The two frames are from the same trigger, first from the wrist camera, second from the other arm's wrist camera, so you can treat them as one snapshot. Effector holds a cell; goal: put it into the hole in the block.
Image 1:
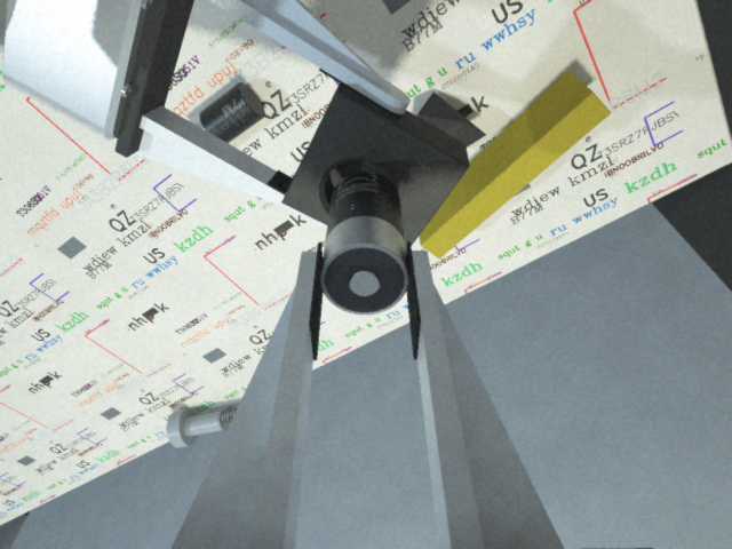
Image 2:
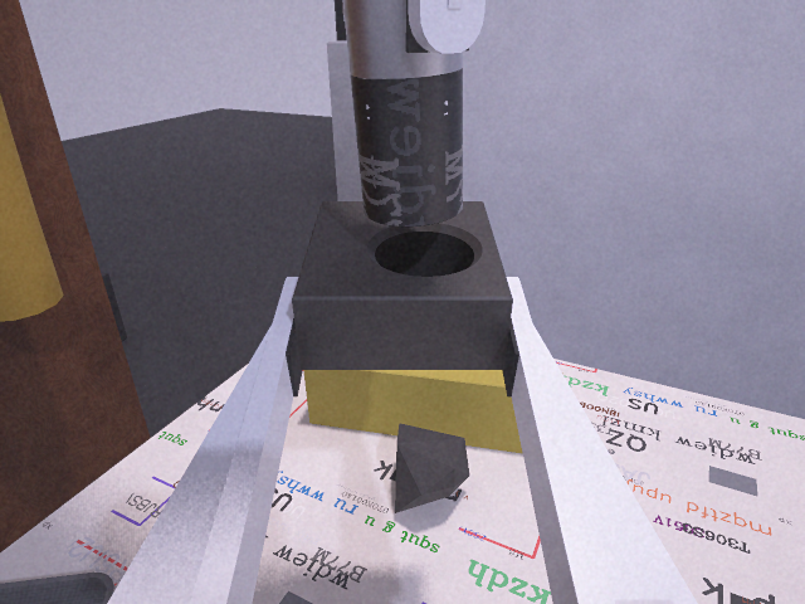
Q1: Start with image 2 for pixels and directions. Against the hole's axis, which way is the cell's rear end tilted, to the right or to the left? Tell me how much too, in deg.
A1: left, 3°

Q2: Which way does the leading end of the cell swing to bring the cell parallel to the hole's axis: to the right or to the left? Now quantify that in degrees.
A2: left, 3°

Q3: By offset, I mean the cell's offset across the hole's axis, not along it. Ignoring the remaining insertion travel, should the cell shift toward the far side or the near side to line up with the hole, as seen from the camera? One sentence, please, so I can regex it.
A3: It should shift toward the near side.

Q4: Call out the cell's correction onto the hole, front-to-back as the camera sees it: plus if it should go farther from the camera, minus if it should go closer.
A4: -2.7 mm

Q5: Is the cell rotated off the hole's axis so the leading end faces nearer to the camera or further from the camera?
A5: nearer

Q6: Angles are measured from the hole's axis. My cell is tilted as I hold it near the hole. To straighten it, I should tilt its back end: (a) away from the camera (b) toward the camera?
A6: b

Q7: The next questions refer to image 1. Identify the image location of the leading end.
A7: (365, 203)

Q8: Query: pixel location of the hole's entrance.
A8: (357, 194)

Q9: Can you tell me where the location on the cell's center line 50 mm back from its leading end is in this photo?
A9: (364, 281)

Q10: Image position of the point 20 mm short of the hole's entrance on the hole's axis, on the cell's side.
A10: (352, 219)

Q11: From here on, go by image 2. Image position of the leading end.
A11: (413, 208)

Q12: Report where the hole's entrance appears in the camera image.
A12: (424, 246)

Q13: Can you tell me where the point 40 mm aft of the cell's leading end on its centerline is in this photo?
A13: (404, 40)

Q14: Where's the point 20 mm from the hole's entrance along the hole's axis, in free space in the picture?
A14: (426, 175)

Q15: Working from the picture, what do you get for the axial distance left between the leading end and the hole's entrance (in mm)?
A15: 9.9 mm

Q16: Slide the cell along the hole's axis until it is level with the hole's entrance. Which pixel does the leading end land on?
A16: (412, 242)

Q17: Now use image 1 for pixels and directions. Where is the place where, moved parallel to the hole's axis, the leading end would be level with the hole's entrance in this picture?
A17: (367, 191)

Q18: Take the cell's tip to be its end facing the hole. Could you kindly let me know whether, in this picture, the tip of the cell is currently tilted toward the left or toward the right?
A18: The tip is tilted toward the left.

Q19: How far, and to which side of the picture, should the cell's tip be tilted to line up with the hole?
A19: 4° to the right
